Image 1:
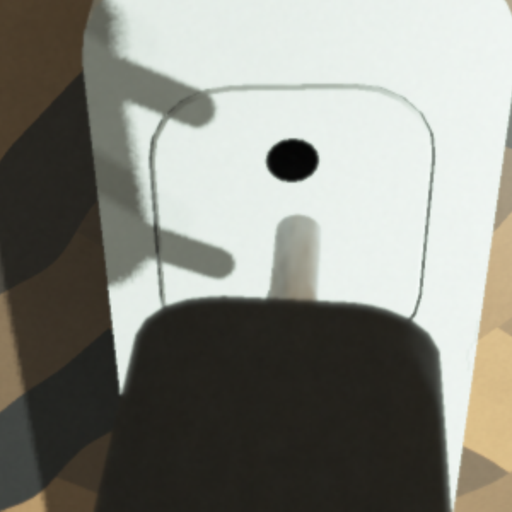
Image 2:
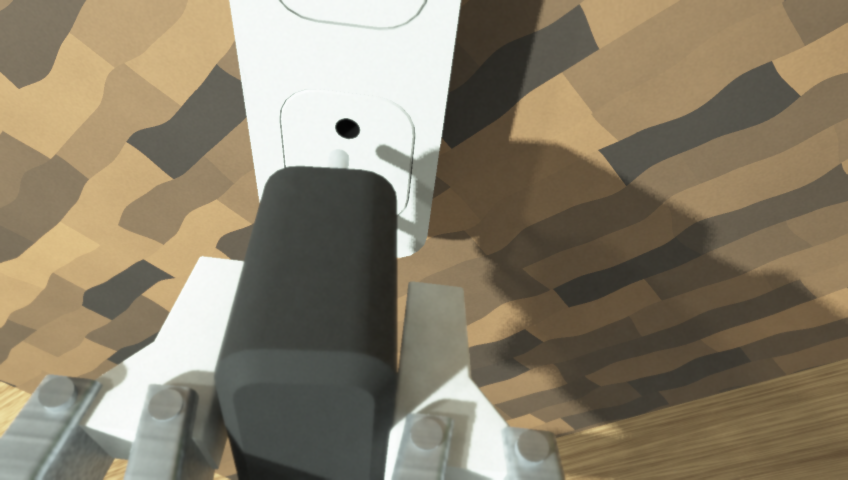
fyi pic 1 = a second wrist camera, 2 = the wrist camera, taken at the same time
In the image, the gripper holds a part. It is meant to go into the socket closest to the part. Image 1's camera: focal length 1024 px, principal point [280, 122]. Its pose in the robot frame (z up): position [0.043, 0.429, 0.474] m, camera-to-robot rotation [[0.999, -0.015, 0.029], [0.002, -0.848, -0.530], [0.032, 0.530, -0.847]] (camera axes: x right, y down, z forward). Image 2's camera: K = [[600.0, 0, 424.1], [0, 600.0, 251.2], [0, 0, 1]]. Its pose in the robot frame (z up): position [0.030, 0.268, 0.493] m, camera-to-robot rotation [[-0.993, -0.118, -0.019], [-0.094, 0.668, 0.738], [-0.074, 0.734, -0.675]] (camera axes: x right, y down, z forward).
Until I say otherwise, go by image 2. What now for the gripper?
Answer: Swing the part's rear end 4.6° to the left and 6.0° away from the viewer, pivoting on its tip. Then push it straight in.

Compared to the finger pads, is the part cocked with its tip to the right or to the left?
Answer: Left
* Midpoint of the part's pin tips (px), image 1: [297, 296]
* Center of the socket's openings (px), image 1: [291, 232]
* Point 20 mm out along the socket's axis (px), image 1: [300, 365]
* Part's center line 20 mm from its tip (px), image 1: [285, 469]
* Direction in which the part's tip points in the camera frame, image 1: [0.07, -0.60, 0.80]
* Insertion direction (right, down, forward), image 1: [-0.03, -0.53, 0.85]
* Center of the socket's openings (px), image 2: [347, 162]
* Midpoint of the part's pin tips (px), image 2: [339, 192]
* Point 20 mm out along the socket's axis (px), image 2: [332, 222]
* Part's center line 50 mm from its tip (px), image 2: [316, 383]
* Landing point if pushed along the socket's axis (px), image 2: [346, 162]
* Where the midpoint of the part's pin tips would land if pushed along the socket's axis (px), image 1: [293, 232]
